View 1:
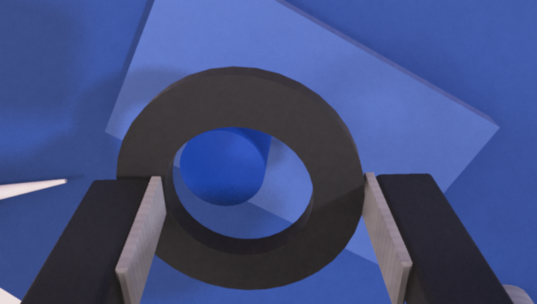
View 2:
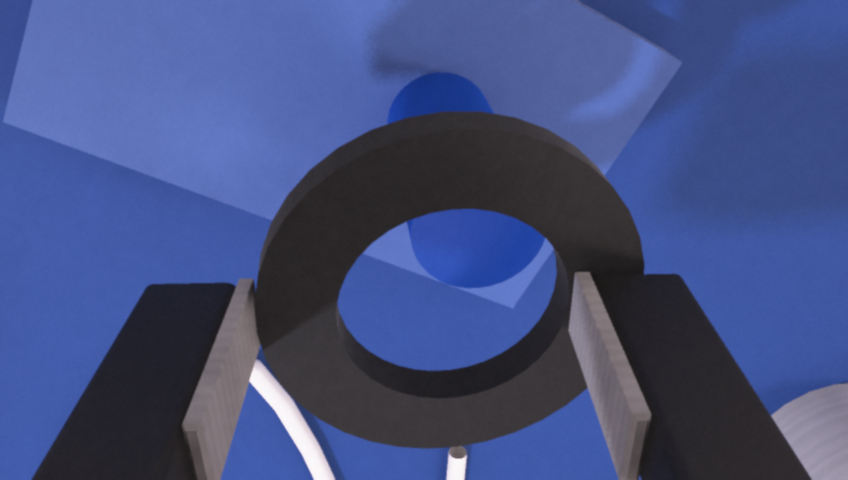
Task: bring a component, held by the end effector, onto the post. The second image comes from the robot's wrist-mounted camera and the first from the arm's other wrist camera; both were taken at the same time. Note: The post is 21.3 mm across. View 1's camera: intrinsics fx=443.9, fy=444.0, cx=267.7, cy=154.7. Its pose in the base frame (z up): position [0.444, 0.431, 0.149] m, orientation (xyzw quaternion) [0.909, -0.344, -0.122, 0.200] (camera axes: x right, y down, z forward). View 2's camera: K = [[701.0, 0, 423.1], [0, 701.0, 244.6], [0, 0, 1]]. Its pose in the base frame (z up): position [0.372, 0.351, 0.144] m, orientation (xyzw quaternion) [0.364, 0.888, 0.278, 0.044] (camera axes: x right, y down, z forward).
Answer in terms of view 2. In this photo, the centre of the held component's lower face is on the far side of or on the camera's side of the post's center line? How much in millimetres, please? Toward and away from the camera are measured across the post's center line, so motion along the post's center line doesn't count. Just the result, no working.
Far side, 1 mm
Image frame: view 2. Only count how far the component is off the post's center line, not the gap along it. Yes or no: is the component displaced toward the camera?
No
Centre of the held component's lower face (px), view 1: [242, 181]
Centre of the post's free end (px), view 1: [221, 169]
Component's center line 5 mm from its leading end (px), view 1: [239, 193]
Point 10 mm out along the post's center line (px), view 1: [214, 190]
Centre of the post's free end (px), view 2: [479, 231]
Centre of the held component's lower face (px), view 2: [447, 286]
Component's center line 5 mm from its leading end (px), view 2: [453, 307]
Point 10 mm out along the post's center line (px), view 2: [493, 267]
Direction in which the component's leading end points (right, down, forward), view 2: [-0.12, -0.53, 0.84]
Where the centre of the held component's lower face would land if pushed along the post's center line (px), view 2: [437, 249]
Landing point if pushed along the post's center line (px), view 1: [247, 161]
